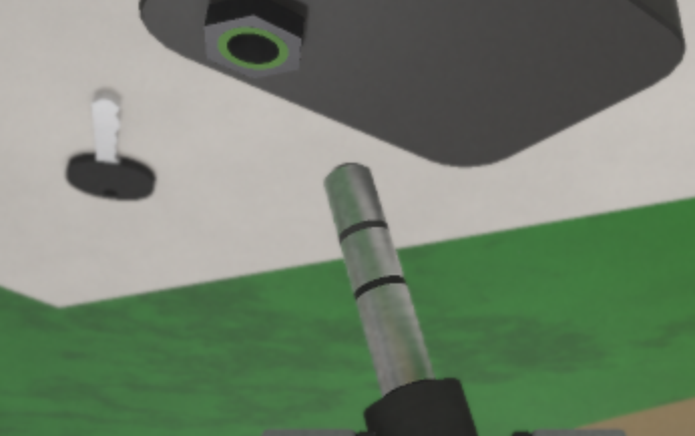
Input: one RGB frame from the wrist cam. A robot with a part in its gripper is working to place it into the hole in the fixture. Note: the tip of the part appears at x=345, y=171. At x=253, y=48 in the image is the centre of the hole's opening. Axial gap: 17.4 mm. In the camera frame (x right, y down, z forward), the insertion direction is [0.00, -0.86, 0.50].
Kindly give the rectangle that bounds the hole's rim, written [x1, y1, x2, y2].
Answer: [226, 32, 279, 63]
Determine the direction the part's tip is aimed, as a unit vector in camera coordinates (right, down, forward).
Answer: [-0.31, -0.82, 0.48]
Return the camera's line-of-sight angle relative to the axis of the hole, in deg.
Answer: 54°
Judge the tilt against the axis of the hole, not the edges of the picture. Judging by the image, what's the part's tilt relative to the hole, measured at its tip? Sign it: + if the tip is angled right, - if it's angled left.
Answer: -18°
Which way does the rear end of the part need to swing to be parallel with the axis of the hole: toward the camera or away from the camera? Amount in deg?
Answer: away, 4°
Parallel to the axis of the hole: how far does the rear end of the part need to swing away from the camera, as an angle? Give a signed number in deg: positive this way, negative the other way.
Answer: 4
